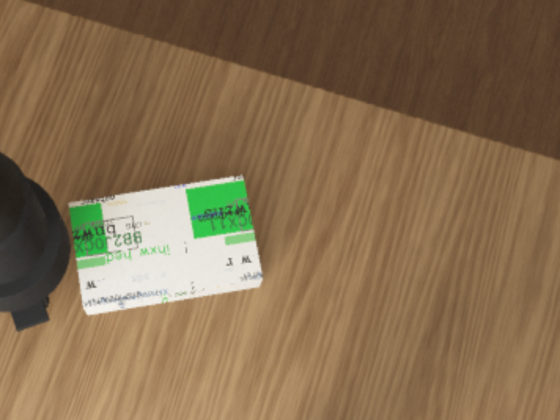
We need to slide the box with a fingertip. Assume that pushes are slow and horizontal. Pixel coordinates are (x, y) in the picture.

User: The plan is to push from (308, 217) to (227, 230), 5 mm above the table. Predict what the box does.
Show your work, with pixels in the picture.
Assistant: In the picture, it goes mostly left.
The center of mass is at (165, 245).
The push's line passes through the center of mass.
Pushing left, through the center of mass, slides it with almost no turn.
Answer: It slides along with almost no turn.
